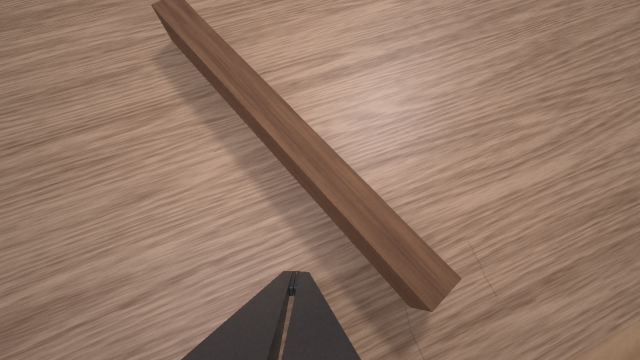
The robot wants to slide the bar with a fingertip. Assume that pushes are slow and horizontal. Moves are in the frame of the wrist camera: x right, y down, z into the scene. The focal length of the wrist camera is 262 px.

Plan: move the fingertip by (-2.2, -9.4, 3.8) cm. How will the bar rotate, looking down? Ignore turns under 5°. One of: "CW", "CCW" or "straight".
straight

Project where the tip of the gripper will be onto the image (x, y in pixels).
(267, 106)

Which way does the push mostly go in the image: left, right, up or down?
up

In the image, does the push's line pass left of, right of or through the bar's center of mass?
Through it
